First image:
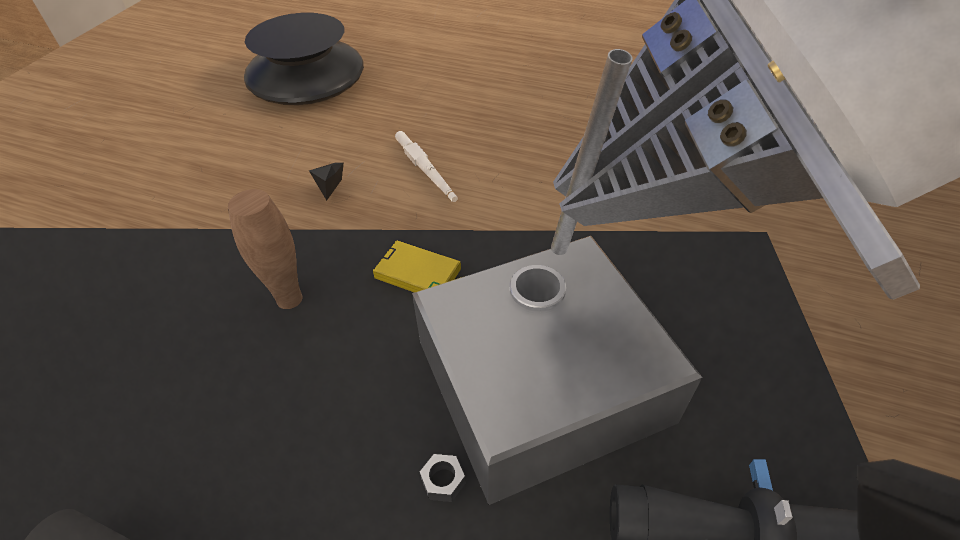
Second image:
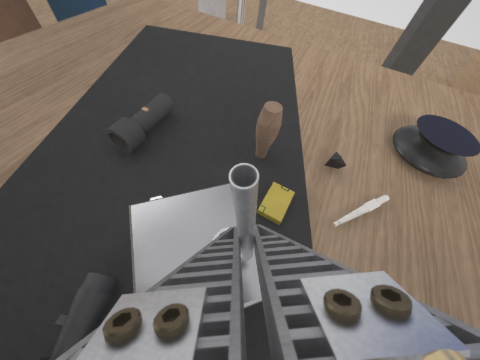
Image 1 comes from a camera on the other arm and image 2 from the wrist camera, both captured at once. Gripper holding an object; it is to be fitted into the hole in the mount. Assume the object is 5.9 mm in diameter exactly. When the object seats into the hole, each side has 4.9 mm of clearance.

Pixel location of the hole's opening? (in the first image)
[537, 284]
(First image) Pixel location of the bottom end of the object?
[559, 248]
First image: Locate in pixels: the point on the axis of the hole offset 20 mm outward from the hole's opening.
[541, 245]
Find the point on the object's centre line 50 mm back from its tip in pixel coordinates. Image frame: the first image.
[592, 142]
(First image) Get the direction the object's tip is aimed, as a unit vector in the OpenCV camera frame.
[-0.07, 0.55, 0.83]
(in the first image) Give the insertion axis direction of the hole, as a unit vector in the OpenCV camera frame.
[0.02, 0.66, 0.75]
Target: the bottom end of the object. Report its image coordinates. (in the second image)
[247, 254]
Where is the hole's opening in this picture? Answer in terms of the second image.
[229, 243]
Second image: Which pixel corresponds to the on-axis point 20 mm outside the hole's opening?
[232, 230]
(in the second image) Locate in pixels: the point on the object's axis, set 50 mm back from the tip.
[245, 222]
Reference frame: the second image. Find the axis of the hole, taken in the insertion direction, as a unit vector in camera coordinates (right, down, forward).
[-0.10, 0.57, 0.82]
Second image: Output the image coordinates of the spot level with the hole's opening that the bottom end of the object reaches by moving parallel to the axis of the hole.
[245, 258]
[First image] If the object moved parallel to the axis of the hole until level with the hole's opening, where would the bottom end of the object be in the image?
[557, 265]
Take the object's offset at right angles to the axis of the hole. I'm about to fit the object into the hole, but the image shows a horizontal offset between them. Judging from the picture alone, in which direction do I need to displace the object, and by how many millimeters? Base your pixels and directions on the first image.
Left, 6 mm.
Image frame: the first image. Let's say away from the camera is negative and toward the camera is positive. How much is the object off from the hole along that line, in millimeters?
-10 mm
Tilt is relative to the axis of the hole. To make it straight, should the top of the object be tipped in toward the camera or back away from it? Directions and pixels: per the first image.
It should be tipped 7.0 degrees back away from the camera.
